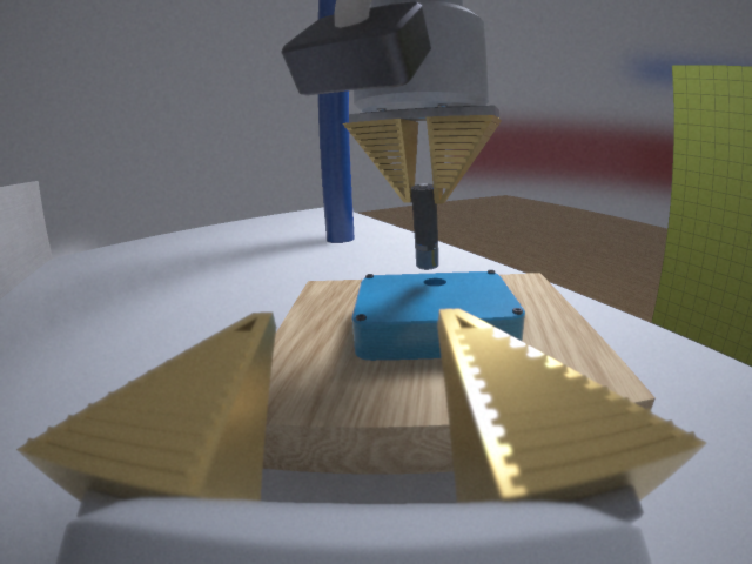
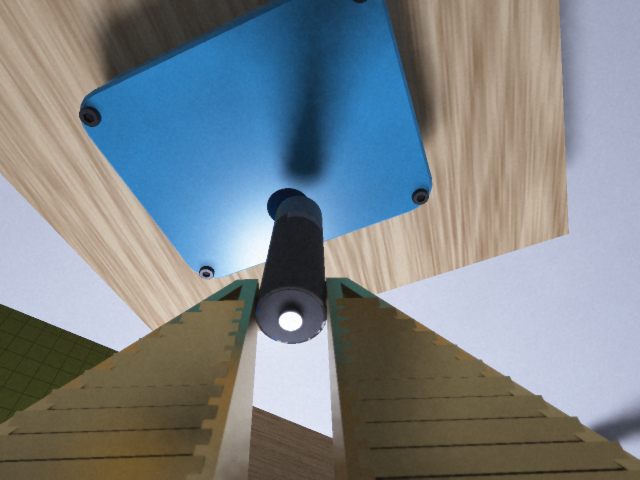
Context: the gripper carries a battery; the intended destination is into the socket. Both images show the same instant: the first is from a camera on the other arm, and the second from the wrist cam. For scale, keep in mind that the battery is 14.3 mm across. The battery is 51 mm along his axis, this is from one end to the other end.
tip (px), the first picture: (427, 265)
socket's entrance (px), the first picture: (435, 282)
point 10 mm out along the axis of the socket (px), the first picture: (434, 267)
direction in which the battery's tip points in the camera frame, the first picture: [0.09, 0.88, 0.46]
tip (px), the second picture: (299, 216)
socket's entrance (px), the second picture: (288, 207)
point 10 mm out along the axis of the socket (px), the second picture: (287, 223)
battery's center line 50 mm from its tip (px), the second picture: (290, 317)
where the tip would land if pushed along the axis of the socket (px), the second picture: (299, 198)
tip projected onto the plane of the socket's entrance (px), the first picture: (427, 283)
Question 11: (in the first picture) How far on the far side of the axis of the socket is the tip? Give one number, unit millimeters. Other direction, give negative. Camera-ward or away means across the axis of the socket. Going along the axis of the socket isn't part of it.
-2
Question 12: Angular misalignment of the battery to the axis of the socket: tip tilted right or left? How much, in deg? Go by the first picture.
right, 1 degree
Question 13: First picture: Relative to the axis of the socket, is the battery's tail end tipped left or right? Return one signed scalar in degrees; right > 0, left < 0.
-1
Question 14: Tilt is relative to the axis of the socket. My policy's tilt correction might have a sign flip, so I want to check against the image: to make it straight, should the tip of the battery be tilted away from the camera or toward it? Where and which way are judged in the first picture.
The tip should be tilted toward the camera.
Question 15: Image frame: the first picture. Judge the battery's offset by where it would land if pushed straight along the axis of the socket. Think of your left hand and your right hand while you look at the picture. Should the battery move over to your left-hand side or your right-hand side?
It should move over to the right-hand side.
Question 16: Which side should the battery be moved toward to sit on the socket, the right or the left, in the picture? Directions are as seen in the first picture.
right
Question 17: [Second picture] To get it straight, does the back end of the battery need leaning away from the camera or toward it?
Away from the camera
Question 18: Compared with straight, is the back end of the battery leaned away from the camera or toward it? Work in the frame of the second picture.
Toward the camera
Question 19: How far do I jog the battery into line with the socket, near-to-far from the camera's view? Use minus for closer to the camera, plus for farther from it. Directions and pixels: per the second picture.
+4 mm
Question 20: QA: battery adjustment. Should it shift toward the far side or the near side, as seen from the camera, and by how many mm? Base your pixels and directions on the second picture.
Far side, 4 mm
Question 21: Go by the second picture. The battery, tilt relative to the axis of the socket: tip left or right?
right
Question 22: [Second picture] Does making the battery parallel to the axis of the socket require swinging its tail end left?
no
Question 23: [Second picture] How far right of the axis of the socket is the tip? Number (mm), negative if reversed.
+3
